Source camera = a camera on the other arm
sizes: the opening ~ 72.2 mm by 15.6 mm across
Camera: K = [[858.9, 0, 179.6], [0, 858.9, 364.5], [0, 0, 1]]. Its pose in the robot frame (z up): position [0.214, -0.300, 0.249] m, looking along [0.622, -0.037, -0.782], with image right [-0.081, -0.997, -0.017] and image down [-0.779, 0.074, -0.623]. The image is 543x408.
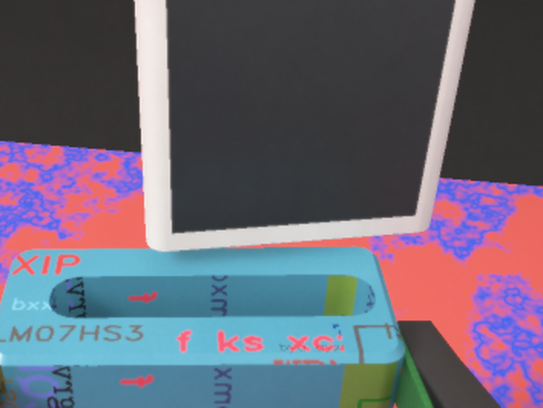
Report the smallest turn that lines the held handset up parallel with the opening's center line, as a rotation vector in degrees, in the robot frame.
[0, 0, 0]
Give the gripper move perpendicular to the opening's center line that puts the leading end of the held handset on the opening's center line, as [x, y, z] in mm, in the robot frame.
[-18.3, 20.2, 3.8]
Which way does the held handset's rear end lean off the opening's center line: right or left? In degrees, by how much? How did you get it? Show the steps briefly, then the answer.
Tip at (288, 230)
30 mm back along its center line: (297, 110)
If it were straight, that would be at (297, 110)
The difference has a component of 0.1 px right
At about 4.7 px/mm, that's 0.1 / 4.7 = 0.0 mm
Its rear end leans asin(0.0 / 30) = 0° that way
=> 0°
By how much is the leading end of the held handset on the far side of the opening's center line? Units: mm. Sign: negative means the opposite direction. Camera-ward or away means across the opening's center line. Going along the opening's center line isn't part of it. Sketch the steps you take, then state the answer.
Tip at (288, 230), opening at (211, 295)
Gap along the axis ≈ 4.0 mm
Pushed straight in, it lands at (287, 245)
Its miss has a component of 53.3 px farther from the camera
Scale that way ≈ 2.45 px/mm
Offset = 53.3 / 2.45 = 21.8 mm
=> +21.8
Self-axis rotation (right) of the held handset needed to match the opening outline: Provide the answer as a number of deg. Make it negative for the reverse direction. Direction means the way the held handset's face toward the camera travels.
-7
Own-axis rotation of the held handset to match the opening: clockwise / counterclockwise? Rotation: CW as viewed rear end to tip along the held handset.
clockwise
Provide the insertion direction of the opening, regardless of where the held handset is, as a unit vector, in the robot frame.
[-0.19, 0.02, -0.98]
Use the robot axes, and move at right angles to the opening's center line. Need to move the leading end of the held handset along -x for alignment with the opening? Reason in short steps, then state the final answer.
Move right ≈ -16.9 mm, along [-0.16, -0.99, 0.02]
Move farther from the camera ≈ -21.7 mm, along [0.97, -0.16, -0.19]
x: -16.9 × -0.16 + -21.7 × 0.97 = -18.3 mm
=> yes
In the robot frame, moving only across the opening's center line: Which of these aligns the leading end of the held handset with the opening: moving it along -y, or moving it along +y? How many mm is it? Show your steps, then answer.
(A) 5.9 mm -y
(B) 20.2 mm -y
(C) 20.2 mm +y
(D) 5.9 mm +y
Move right ≈ -16.9 mm, along [-0.16, -0.99, 0.02]
Move farther from the camera ≈ -21.7 mm, along [0.97, -0.16, -0.19]
y: -16.9 × -0.99 + -21.7 × -0.16 = 20.2 mm
=> C
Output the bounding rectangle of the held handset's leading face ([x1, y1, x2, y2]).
[146, 210, 429, 251]
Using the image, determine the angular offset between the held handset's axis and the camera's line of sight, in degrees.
58
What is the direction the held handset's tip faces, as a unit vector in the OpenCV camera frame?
[0.02, 0.76, 0.65]
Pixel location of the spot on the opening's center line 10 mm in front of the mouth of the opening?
(212, 257)
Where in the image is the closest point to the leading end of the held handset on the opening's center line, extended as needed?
(211, 280)
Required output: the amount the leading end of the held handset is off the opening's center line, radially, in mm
27.5
